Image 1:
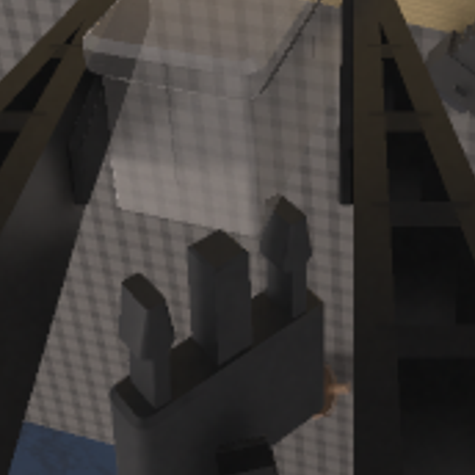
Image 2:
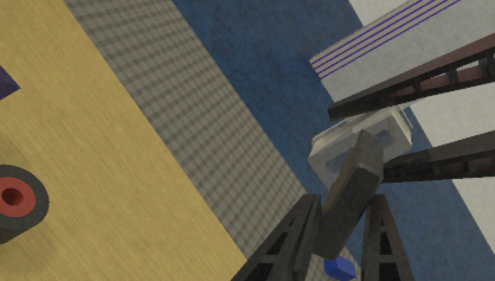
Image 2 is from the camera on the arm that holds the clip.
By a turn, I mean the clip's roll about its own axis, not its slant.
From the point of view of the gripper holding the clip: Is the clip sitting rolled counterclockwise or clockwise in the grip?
clockwise

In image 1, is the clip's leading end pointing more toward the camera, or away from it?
toward
